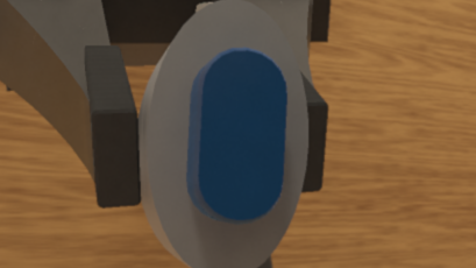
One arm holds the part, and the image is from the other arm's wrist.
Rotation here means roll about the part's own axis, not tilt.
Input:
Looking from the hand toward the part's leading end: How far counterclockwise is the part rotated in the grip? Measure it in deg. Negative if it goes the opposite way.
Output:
7

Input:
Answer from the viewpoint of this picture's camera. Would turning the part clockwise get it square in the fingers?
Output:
No
